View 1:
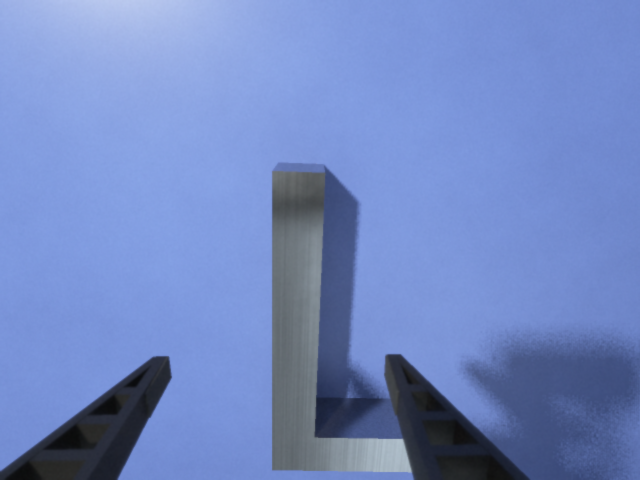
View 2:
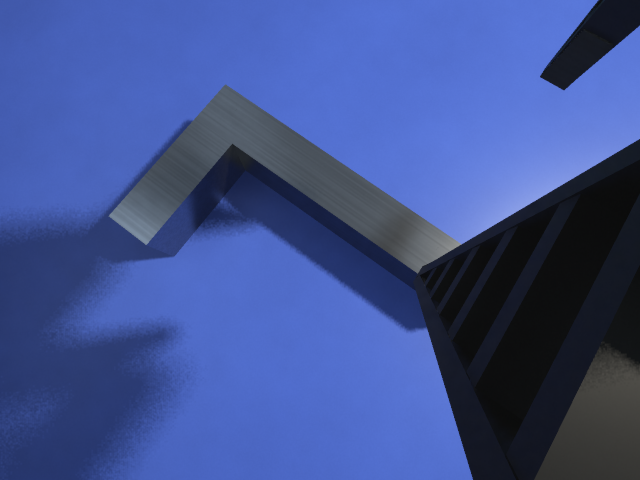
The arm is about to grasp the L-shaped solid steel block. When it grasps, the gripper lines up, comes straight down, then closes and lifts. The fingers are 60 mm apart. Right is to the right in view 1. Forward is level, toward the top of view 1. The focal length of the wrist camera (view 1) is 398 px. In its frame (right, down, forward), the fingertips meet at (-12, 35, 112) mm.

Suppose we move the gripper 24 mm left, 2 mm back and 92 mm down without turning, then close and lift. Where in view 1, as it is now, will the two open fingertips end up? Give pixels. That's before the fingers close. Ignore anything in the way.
(184, 259) and (305, 259)

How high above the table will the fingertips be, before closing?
12 mm

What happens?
A finger hits the L-shaped solid steel block on the way in.
